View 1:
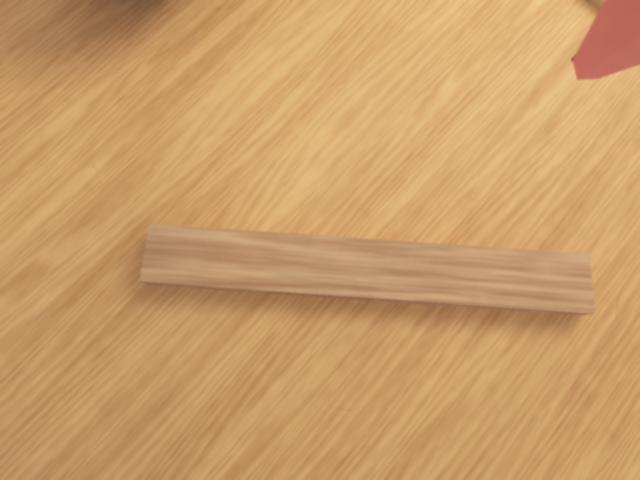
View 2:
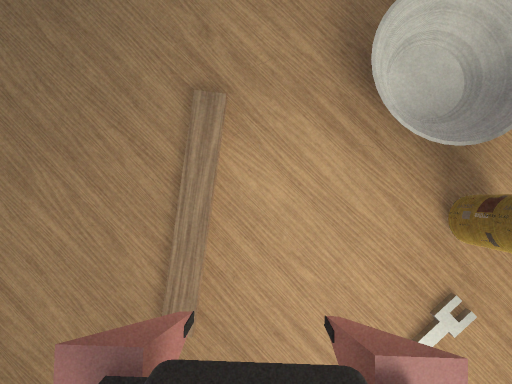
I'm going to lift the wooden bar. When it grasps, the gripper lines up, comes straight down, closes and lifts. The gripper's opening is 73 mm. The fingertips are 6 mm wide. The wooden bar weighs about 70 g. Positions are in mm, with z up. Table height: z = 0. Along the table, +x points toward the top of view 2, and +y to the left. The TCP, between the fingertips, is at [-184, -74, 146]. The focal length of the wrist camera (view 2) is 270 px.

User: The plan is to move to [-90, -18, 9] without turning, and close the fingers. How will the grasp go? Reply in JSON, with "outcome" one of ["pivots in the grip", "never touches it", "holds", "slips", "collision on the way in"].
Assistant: {"outcome": "holds"}

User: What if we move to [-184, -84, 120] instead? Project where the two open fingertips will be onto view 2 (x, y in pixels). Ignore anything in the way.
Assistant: [218, 299] and [329, 302]

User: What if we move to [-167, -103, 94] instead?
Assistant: [249, 263] and [346, 266]

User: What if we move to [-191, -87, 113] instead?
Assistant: [223, 305] and [330, 308]

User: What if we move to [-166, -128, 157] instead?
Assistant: [290, 291] and [432, 296]

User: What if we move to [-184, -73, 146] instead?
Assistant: [190, 316] and [320, 320]
